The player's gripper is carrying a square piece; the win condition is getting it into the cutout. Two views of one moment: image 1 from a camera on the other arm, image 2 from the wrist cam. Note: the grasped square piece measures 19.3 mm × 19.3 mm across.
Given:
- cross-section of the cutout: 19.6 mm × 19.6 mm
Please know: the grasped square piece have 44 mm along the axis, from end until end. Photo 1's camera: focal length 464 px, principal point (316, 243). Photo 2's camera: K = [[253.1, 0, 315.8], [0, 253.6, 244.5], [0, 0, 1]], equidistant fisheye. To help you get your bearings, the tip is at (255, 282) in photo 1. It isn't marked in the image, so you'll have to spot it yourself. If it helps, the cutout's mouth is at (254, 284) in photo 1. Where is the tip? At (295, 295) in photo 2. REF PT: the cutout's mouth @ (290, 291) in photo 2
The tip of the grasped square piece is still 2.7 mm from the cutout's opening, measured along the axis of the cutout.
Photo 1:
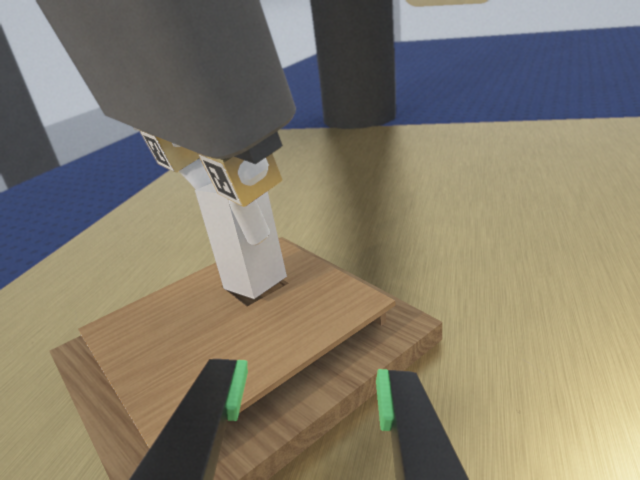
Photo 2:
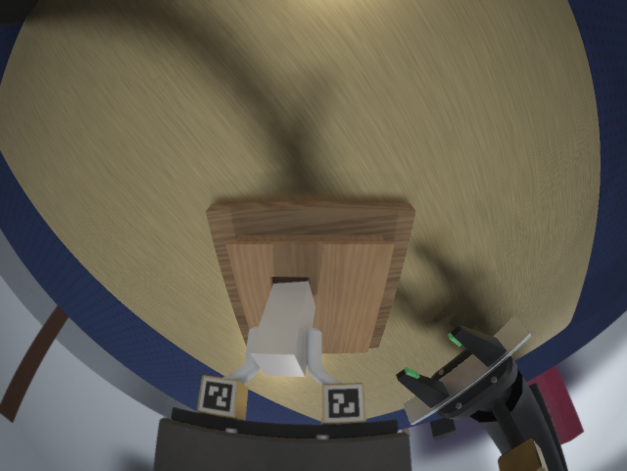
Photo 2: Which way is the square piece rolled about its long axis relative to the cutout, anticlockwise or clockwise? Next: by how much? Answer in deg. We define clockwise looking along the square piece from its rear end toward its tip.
11° anticlockwise
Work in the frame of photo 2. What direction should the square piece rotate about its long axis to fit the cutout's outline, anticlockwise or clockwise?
clockwise
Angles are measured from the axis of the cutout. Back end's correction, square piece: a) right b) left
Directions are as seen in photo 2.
a
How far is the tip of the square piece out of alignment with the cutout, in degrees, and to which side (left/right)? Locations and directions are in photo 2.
6 degrees, right
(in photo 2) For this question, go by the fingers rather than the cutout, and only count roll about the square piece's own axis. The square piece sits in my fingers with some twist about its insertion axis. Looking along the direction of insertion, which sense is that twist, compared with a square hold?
Counterclockwise
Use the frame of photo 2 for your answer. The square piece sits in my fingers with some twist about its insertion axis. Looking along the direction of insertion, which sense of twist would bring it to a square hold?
Clockwise
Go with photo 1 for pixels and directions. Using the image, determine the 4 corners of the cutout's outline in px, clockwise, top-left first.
(223, 286), (260, 267), (285, 283), (247, 304)
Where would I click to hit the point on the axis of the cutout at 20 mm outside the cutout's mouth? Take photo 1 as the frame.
(245, 245)
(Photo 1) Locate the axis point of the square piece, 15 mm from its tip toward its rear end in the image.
(247, 251)
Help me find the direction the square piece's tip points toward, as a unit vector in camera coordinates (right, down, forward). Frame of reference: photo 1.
[0.17, 0.90, 0.41]
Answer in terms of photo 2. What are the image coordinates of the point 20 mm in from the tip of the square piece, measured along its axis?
(288, 323)
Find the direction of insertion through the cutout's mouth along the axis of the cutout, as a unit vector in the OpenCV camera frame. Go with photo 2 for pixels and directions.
[0.00, -0.57, 0.82]
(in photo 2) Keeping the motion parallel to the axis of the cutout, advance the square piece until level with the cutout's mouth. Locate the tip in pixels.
(295, 292)
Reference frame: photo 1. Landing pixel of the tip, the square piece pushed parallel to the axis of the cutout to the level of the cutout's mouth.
(256, 287)
